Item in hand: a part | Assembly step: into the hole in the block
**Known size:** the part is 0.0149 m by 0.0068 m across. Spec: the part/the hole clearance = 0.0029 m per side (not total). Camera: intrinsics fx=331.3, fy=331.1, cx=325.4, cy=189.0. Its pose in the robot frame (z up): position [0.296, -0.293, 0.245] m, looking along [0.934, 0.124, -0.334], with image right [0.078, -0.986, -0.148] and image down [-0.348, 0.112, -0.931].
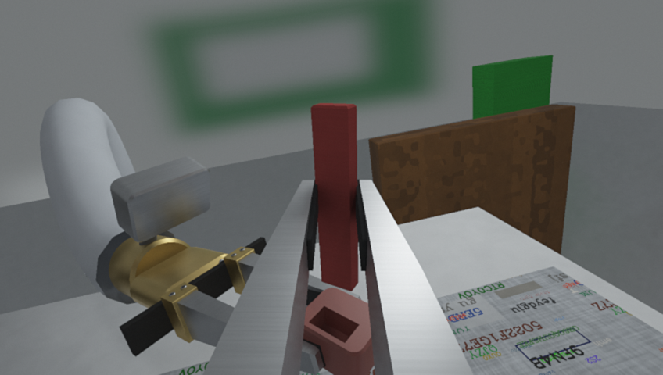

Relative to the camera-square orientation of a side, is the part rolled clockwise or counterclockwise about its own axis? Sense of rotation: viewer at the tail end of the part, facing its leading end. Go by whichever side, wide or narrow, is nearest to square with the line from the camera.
Clockwise
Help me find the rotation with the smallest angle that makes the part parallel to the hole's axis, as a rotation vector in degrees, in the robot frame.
[1, -3, 0]
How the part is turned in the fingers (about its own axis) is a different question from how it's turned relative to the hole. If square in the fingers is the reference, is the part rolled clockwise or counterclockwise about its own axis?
Clockwise
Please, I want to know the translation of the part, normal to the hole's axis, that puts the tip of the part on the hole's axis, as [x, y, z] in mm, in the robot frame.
[-0.1, 3.1, 0.4]
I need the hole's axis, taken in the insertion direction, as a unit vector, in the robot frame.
[0.09, 0.13, -0.99]
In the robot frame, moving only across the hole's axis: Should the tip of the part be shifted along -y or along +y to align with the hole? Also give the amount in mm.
+y, 3.1 mm
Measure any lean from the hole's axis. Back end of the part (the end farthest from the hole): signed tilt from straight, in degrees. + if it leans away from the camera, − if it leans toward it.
3°
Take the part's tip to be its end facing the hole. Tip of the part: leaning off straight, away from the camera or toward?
Toward
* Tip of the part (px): [339, 283]
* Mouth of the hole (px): [333, 323]
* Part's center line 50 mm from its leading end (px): [336, 177]
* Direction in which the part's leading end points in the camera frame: [0.05, 0.93, 0.37]
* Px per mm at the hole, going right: 2.1
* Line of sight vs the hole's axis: 43°
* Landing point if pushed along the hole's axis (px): [340, 323]
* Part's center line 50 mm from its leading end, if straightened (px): [338, 180]
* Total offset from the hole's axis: 3.1 mm
